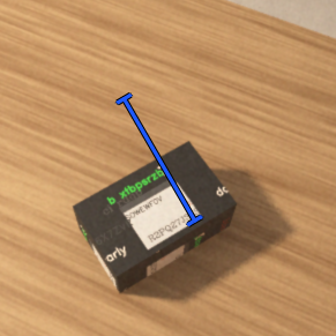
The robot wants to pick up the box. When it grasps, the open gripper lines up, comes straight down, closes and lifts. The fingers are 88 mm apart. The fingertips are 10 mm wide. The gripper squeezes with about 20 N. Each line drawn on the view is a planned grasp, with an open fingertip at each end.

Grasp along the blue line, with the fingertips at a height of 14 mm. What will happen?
A finger hits the box on the way in.
